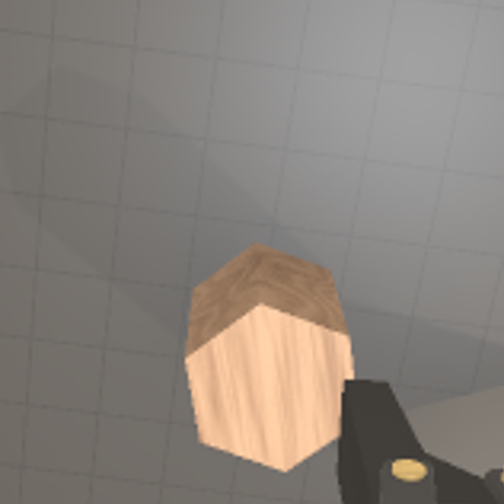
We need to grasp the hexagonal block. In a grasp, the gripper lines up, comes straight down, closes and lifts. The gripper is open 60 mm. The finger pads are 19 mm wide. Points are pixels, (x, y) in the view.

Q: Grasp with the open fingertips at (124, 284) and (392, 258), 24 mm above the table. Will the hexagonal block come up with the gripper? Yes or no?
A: No
